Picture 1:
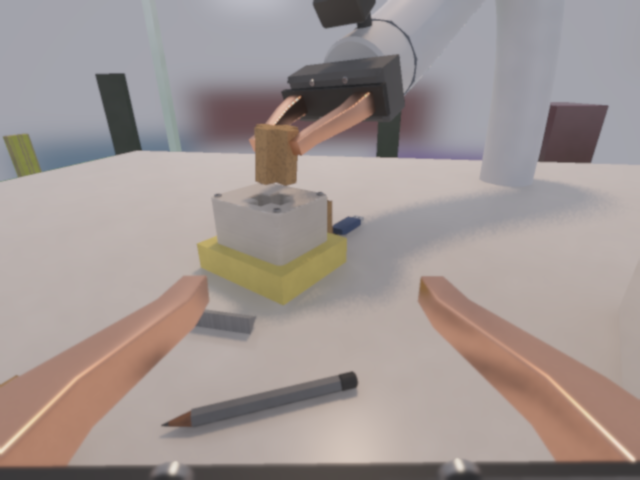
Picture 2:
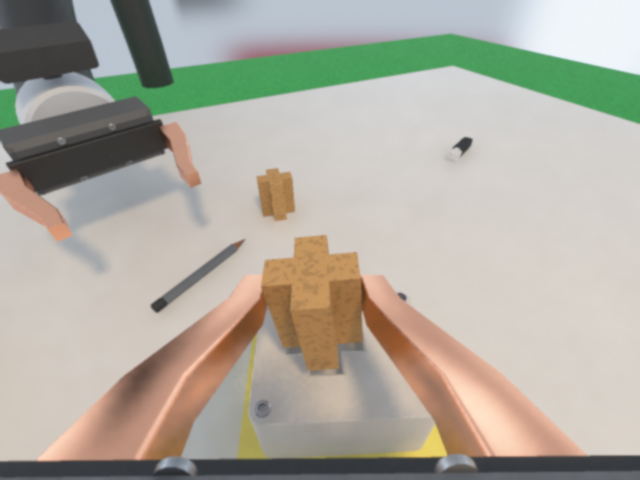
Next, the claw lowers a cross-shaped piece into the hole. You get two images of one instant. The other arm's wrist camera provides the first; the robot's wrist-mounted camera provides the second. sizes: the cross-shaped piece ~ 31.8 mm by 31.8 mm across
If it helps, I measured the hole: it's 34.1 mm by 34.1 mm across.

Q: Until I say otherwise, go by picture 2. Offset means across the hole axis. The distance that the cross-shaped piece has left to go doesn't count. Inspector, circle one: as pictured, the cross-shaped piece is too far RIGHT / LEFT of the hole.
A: Left
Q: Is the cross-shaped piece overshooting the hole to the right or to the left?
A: left
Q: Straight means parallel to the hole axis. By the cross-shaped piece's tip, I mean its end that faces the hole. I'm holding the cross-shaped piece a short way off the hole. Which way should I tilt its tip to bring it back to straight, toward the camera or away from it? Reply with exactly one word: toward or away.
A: toward
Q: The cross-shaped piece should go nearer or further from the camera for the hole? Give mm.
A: Further, 6.3 mm.
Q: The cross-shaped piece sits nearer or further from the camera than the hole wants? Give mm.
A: Nearer, 6.3 mm.
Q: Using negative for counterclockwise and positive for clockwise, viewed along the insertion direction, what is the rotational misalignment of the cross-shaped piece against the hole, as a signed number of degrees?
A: +2°
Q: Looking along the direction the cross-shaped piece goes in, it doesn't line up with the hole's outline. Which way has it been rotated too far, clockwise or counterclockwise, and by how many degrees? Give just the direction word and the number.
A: clockwise 2
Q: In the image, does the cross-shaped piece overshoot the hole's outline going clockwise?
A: Yes.
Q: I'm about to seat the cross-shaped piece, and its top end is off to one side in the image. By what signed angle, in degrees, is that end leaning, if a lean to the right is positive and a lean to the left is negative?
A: -5°
